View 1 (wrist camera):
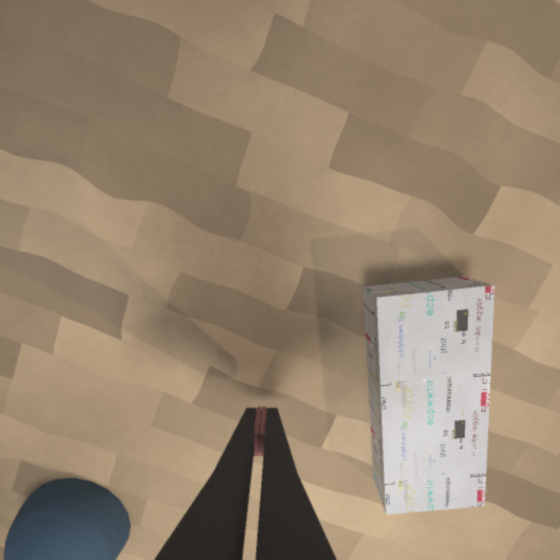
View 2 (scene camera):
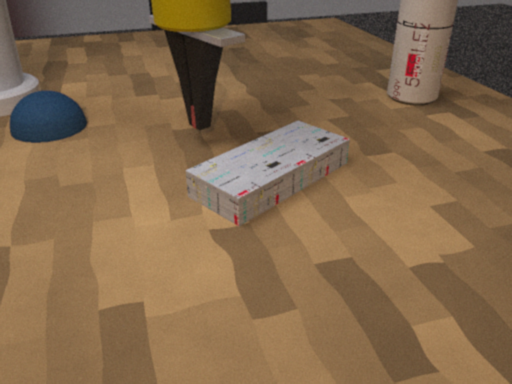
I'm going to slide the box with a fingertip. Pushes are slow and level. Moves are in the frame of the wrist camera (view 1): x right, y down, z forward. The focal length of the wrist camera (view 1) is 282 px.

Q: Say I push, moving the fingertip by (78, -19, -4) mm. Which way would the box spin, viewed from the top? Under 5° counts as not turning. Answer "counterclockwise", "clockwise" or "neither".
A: clockwise

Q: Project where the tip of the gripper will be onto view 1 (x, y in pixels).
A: (414, 383)

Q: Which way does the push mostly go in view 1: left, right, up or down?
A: right

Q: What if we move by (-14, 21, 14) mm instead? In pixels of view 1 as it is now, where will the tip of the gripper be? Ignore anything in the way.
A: (239, 442)

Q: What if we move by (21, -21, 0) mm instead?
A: (301, 375)
